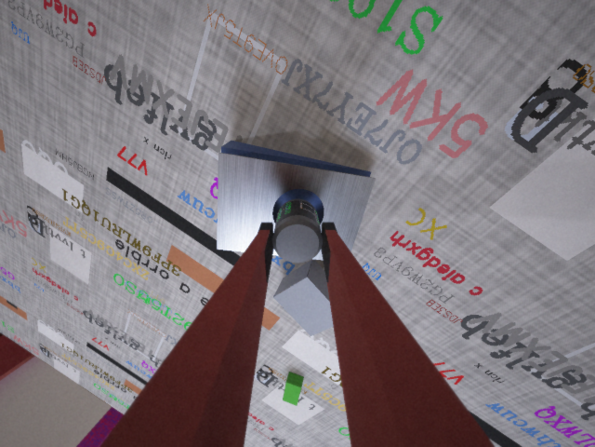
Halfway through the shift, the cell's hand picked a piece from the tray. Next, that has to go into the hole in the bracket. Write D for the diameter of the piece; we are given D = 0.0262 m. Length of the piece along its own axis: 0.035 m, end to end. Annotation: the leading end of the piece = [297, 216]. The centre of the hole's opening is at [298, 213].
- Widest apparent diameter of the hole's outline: 52 px
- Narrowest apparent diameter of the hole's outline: 47 px
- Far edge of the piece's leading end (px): [299, 231]
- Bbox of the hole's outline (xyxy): [272, 188, 324, 236]
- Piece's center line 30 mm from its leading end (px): [297, 239]
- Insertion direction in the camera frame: [-0.07, -0.45, 0.89]
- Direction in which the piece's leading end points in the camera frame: [0.00, -0.42, 0.91]
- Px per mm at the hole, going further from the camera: 1.4
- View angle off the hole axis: 25 deg
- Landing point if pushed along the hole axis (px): [297, 215]

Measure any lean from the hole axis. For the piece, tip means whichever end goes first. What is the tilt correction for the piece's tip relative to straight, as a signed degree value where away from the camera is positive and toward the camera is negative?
-3°

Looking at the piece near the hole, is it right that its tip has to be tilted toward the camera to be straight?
Yes

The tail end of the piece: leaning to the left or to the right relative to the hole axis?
Left

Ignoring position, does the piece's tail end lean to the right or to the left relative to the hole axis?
Left

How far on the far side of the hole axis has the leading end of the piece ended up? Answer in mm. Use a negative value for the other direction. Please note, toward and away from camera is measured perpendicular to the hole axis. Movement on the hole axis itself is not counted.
1.1

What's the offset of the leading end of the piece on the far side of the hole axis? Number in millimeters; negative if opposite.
1.1

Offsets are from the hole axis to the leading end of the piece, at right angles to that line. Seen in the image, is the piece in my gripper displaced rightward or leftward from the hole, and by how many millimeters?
Leftward, 1.0 mm

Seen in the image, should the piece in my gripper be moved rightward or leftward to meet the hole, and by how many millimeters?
Rightward, 1.0 mm
